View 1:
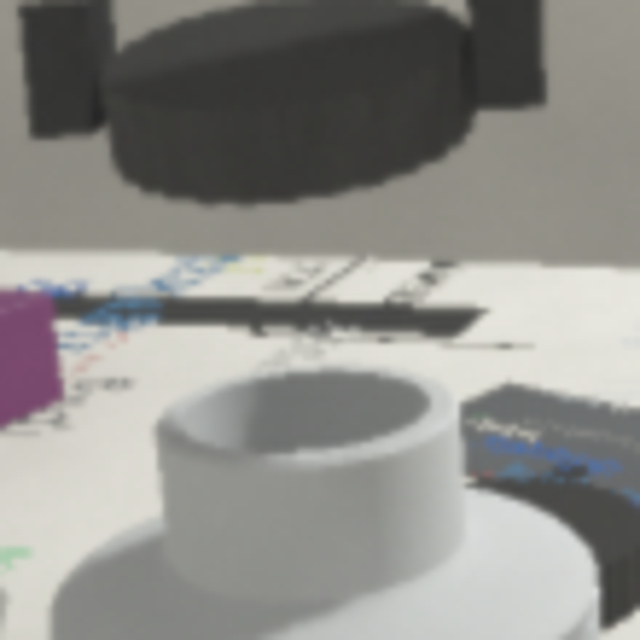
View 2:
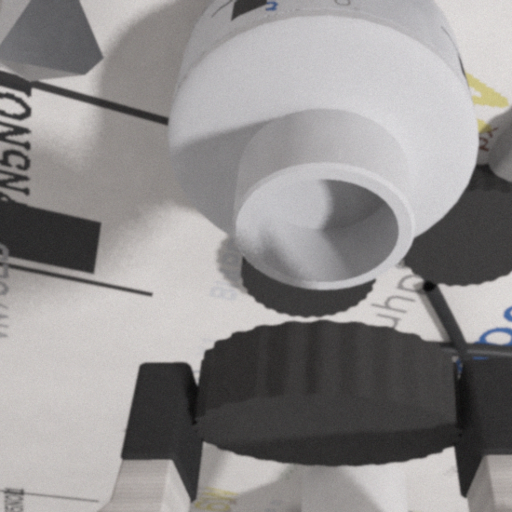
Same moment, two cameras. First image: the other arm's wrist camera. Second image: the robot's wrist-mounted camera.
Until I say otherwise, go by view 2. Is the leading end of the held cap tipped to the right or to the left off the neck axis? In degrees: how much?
2.2 degrees right

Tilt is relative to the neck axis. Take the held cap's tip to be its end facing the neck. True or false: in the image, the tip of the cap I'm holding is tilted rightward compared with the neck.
True

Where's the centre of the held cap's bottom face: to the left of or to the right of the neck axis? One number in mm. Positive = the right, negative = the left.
1.0

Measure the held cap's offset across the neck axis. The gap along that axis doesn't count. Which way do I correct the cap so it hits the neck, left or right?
left

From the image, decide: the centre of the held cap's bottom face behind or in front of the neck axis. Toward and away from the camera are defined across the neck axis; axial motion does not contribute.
in front

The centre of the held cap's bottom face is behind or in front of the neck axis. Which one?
in front

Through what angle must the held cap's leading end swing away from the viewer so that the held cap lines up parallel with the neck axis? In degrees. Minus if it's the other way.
10.5

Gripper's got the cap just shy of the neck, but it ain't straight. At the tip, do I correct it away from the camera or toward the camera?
Away
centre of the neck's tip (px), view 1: x=305, y=409
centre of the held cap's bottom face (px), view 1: x=293, y=134
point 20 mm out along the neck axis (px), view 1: x=294, y=268
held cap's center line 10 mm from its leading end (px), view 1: x=285, y=63
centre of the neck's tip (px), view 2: x=324, y=235
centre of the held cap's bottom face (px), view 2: x=329, y=373
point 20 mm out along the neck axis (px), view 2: x=324, y=304
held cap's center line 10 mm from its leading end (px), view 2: x=327, y=424
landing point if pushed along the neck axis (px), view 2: x=328, y=230
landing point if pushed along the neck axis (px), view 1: x=313, y=404

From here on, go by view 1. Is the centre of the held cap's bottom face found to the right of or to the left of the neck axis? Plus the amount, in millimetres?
1.1 mm right

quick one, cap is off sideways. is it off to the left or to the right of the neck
to the right
